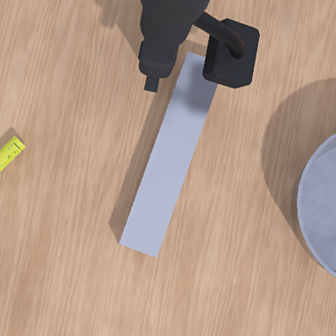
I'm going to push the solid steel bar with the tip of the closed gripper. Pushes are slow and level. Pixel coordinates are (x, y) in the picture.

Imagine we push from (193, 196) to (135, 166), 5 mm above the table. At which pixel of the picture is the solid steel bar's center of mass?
(171, 154)

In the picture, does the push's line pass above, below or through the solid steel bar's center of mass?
Below it

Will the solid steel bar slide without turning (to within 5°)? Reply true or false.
false
